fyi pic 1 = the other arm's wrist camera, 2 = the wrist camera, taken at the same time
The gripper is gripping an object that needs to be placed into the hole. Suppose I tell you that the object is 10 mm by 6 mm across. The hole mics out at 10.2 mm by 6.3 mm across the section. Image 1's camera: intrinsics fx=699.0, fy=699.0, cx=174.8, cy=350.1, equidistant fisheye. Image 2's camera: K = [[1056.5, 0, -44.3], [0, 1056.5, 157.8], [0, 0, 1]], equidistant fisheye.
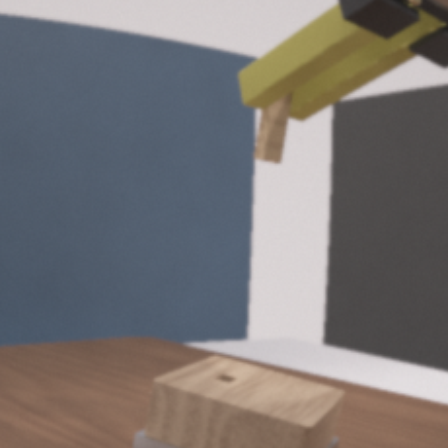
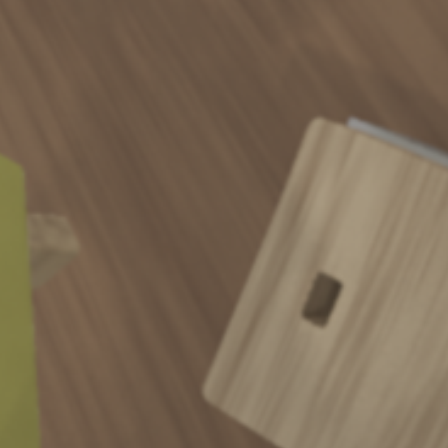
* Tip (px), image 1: [267, 161]
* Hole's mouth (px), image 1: [226, 378]
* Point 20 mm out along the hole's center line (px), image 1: [236, 327]
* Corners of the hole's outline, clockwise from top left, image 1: [213, 378], [223, 374], [238, 378], [229, 382]
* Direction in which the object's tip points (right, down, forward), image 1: [-0.16, 0.96, 0.22]
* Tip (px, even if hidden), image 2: [50, 253]
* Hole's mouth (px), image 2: [321, 300]
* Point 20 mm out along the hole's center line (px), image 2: [274, 301]
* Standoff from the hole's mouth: 84 mm
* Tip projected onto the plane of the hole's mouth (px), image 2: [323, 265]
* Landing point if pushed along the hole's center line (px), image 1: [225, 373]
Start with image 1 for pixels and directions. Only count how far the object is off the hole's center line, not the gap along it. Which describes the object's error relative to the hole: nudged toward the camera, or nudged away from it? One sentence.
It's nudged away from the camera.
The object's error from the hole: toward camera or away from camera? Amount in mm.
Away from camera, 7 mm.
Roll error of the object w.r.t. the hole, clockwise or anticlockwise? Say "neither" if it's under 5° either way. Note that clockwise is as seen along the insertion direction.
Clockwise
